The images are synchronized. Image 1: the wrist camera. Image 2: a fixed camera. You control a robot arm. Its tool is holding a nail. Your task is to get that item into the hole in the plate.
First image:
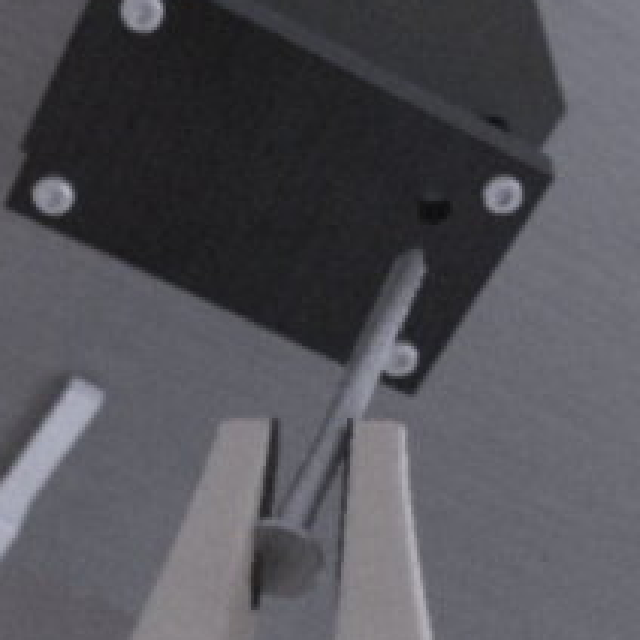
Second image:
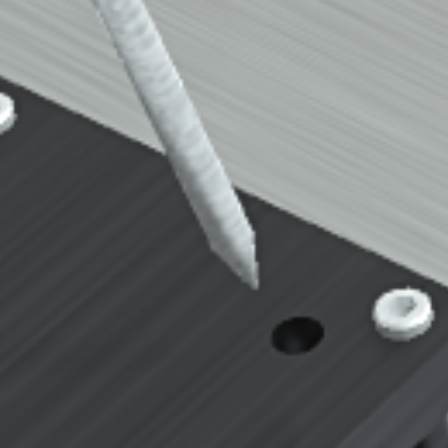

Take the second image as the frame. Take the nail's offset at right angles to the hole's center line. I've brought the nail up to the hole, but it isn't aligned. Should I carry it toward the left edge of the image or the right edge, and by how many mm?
The right edge, 2.8 mm

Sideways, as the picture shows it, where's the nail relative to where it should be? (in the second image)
Too far left

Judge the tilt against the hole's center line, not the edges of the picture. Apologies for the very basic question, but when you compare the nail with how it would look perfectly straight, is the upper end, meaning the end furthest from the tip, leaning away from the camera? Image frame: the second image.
Yes

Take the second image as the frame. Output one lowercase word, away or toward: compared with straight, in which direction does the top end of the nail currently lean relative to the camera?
away

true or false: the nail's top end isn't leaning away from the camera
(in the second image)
false

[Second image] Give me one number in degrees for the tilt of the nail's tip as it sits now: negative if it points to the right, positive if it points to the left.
-10.5°

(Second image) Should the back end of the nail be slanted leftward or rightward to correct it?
It should be slanted rightward.

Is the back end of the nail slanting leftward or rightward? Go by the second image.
It slants leftward.

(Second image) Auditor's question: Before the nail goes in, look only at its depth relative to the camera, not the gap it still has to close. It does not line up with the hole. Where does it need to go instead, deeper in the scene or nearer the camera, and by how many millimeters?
Deeper in the scene, 1.3 mm

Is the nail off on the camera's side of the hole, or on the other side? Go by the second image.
the camera's side

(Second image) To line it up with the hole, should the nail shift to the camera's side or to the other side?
the other side
